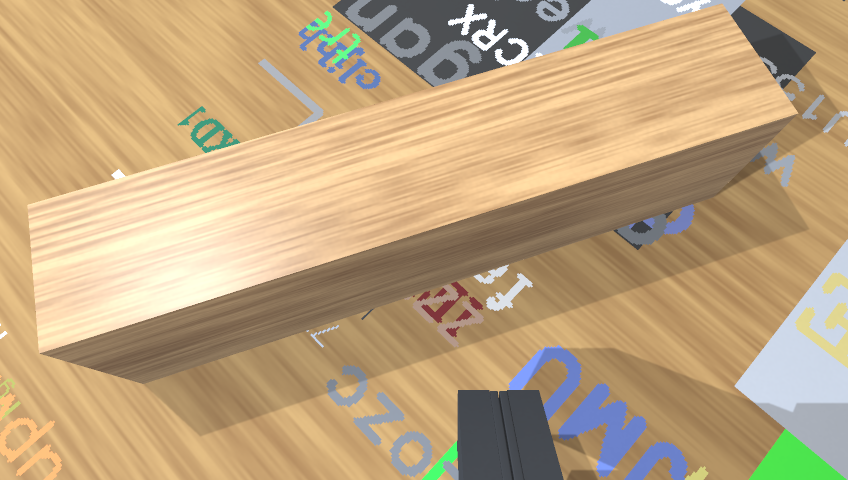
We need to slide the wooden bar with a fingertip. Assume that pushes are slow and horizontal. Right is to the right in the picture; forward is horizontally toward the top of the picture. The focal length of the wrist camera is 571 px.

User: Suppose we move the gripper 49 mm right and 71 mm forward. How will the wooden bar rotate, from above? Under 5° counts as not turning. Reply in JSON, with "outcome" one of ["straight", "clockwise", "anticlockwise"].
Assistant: {"outcome": "anticlockwise"}

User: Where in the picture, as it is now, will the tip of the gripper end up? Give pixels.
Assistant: (716, 66)

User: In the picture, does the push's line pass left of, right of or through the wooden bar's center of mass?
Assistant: Right of it
